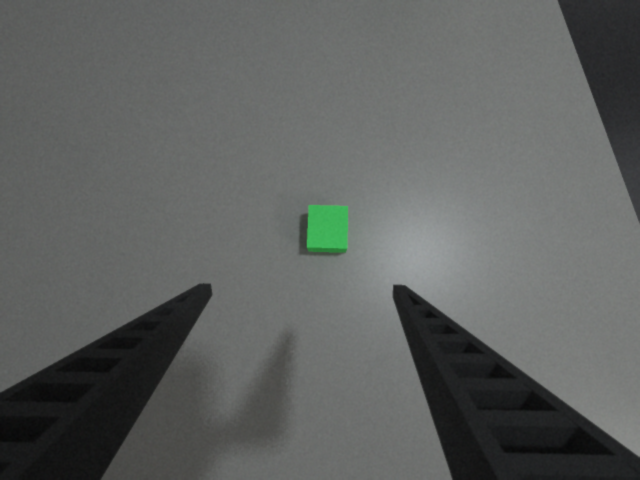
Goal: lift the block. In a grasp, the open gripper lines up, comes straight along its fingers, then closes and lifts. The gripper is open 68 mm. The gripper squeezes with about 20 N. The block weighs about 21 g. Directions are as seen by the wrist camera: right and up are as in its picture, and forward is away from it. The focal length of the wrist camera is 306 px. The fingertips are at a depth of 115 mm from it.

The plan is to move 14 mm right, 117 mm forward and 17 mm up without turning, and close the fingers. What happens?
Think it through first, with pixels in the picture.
Open fingertips: [284, 242] and [374, 242]
Their height above the table: 25 mm
Way in: clear.
Between the pads: nothing. They close 3 mm short of it.
Answer: The fingers miss it, and close on air.

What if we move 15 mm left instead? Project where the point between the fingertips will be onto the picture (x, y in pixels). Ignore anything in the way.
[262, 289]

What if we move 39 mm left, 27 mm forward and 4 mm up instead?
[219, 270]

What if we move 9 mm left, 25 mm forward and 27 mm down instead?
[284, 339]

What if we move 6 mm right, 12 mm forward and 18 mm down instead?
[317, 327]
